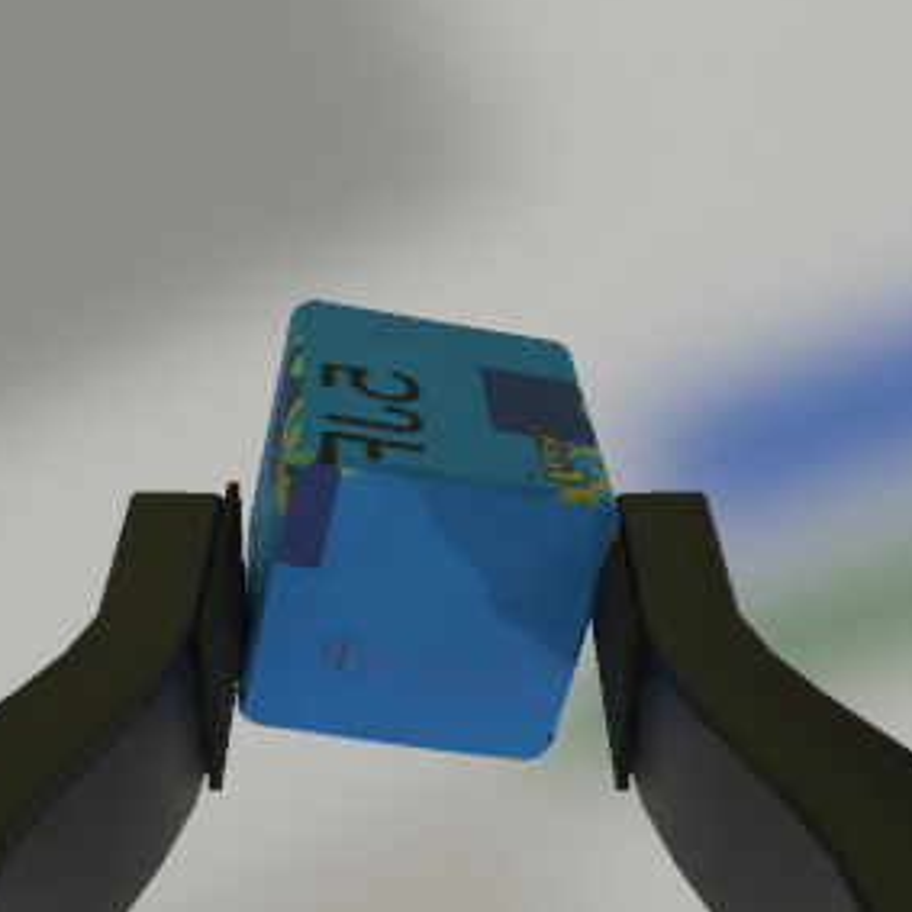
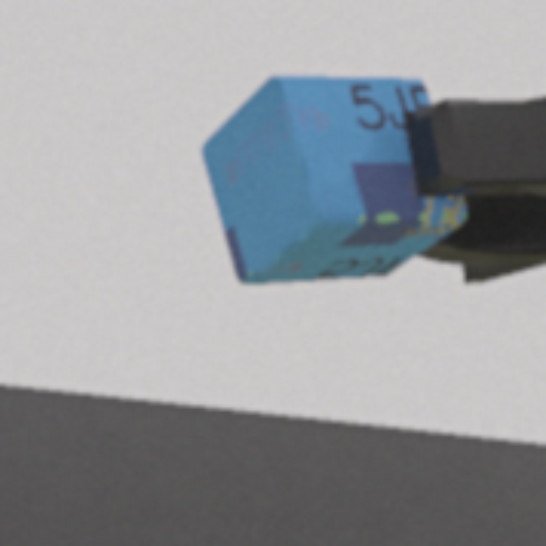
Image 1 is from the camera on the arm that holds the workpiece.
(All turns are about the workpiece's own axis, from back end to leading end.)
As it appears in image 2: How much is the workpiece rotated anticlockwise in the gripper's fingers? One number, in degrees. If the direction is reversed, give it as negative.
+12
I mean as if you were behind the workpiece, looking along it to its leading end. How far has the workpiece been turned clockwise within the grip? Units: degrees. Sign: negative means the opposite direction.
+12
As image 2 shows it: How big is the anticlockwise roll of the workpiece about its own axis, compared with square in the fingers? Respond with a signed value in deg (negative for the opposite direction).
+12
